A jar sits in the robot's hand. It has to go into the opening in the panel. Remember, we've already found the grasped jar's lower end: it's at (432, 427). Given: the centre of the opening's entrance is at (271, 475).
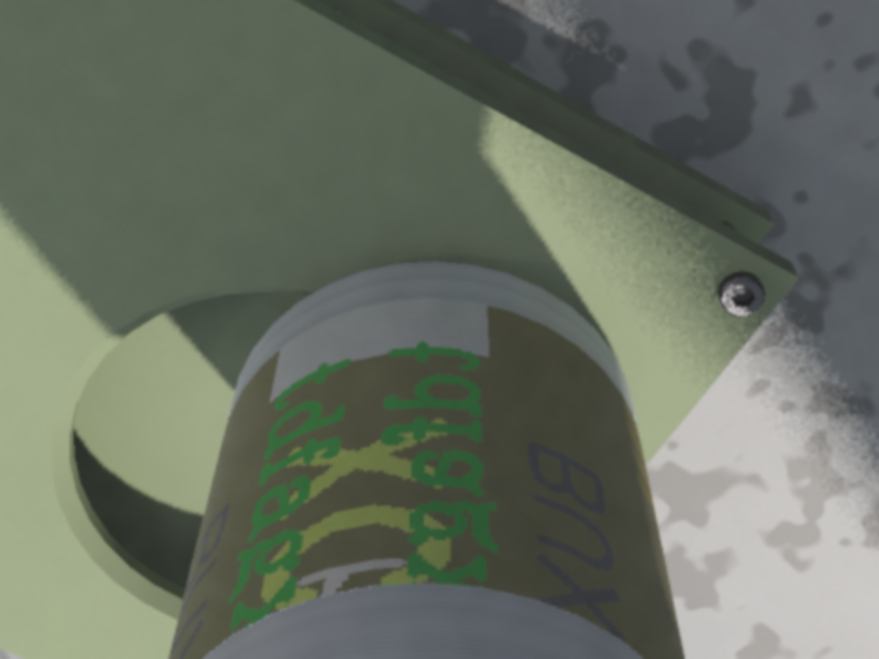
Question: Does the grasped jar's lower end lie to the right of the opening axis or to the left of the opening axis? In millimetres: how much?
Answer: Right, 21.5 mm
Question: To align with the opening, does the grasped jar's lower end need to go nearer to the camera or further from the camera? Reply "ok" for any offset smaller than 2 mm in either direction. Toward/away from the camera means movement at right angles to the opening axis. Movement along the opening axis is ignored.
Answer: Further
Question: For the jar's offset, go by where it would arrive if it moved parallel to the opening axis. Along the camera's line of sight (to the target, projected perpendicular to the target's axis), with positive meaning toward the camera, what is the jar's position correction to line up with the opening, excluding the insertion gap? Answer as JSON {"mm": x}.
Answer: {"mm": -11.0}
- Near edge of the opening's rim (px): (285, 301)
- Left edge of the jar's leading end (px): (247, 409)
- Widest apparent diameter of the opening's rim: 411 px
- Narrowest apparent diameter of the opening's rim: 327 px
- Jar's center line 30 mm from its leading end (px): (429, 588)
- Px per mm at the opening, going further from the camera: 5.7
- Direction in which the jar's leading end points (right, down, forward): [0.00, -0.40, 0.92]
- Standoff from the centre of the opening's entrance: 0.2 mm
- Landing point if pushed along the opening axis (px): (432, 426)
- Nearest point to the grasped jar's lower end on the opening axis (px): (271, 476)
